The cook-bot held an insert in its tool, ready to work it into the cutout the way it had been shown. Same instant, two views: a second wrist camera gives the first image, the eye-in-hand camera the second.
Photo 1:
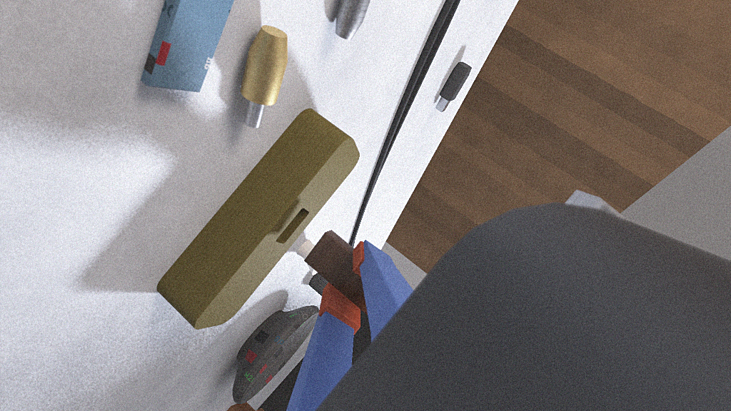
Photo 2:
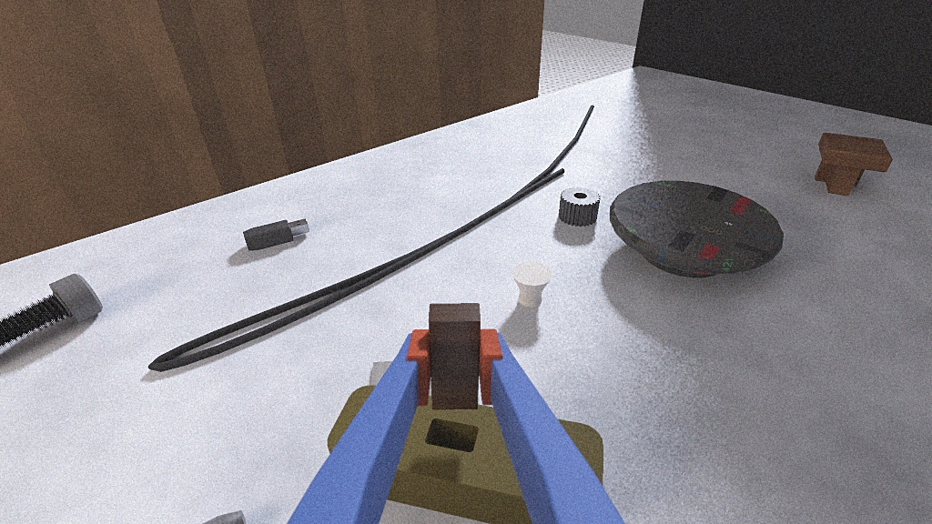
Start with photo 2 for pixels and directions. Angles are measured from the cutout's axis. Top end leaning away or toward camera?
away
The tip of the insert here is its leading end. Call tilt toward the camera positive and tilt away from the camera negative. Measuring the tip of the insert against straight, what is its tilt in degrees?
+3.4°
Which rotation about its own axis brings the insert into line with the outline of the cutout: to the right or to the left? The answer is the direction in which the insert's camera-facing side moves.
left
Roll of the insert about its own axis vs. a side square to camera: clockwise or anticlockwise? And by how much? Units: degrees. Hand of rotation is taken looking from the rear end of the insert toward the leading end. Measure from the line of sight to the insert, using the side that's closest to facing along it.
0.0 deg
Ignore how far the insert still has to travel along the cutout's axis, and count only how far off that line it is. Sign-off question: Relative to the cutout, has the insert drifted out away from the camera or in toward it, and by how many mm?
Out away from the camera, 6.2 mm
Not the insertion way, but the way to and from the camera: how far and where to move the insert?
6.2 mm closer to the camera
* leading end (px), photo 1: x=318, y=245
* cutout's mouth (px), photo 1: x=293, y=226
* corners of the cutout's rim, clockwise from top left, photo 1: x=302, y=207, x=309, y=212, x=283, y=244, x=274, y=241
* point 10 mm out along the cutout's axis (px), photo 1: x=310, y=240
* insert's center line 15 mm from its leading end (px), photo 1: x=343, y=266
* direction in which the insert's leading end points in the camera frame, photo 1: [-0.77, -0.62, 0.16]
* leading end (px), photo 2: x=454, y=399
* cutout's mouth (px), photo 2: x=452, y=434
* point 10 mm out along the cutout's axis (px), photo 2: x=451, y=417
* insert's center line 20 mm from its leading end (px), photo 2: x=454, y=358
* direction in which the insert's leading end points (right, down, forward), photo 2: [-0.01, 0.85, 0.53]
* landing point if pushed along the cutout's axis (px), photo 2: x=455, y=420
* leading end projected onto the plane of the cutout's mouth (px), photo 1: x=297, y=228
